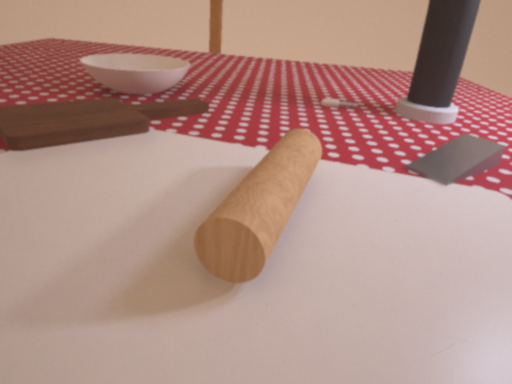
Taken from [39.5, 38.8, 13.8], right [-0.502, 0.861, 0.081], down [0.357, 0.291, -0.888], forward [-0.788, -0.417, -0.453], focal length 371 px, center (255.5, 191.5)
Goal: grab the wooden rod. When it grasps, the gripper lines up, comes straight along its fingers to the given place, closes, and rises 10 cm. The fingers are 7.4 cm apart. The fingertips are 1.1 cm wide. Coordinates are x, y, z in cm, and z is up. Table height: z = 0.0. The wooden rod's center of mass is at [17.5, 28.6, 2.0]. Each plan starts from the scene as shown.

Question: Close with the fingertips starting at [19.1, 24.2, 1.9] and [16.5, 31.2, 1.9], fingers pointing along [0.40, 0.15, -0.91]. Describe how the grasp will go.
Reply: It's held firmly, and lifts cleanly.

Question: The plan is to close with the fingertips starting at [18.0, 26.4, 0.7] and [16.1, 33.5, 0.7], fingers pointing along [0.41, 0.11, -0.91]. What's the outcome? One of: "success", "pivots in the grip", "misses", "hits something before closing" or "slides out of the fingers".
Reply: success
